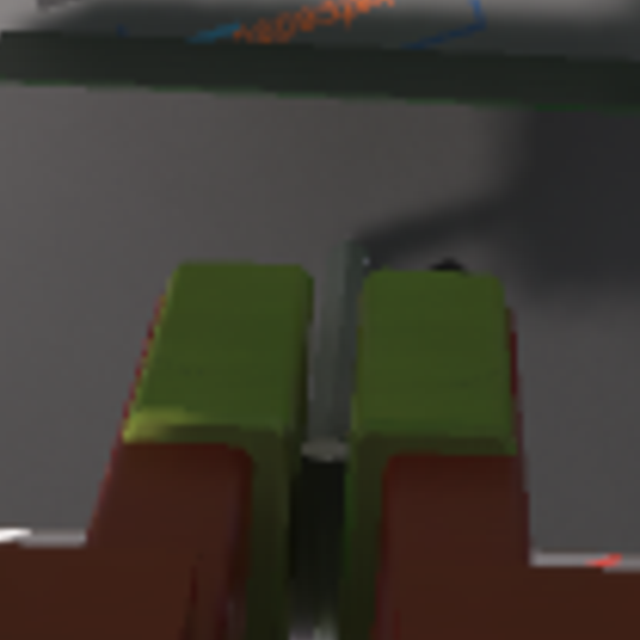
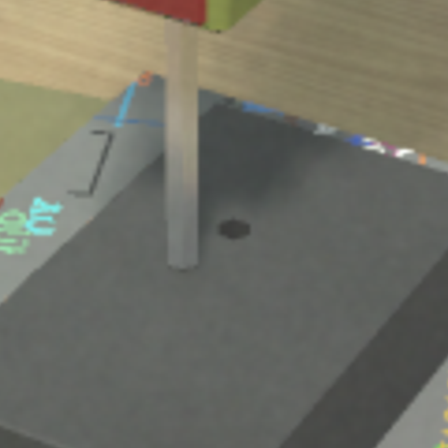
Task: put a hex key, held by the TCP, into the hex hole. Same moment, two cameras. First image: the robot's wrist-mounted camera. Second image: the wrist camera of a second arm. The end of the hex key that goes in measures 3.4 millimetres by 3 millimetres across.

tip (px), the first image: [348, 260]
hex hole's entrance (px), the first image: [448, 283]
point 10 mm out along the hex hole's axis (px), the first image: [448, 329]
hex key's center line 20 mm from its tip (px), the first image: [337, 355]
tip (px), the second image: [182, 261]
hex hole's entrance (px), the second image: [234, 229]
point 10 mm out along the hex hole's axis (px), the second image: [234, 145]
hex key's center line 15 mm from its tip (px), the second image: [182, 132]
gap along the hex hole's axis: 0.3 mm
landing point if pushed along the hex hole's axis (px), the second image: [182, 264]
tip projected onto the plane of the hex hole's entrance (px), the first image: [348, 259]
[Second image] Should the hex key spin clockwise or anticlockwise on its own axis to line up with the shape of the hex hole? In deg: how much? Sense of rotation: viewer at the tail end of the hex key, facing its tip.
Hard to tell from this view: somewhere between 24° clockwise and 7° anticlockwise. I'd look again from closer, or from another side.
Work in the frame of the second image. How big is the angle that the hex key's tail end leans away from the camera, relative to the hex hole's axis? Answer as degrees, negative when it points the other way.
0
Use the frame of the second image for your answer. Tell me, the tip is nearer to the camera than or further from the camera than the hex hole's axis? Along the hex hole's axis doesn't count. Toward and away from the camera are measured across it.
nearer
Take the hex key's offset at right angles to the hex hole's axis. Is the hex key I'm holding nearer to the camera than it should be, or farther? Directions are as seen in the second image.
It's nearer than it should be.
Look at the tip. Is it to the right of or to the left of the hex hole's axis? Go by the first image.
left
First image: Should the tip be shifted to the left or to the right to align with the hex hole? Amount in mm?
7.6 mm right
